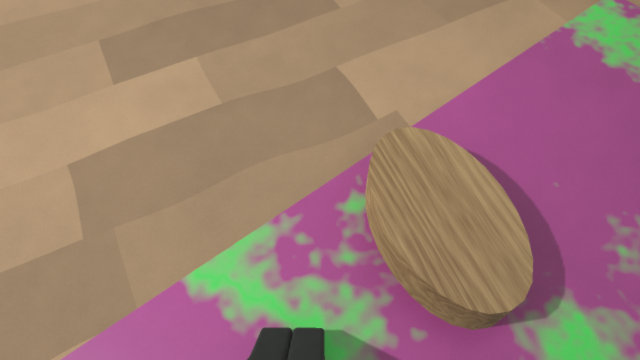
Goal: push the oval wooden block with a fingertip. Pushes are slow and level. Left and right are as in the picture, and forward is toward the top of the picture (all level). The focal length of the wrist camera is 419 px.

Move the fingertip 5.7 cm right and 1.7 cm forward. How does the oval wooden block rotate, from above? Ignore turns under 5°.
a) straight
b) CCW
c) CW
b
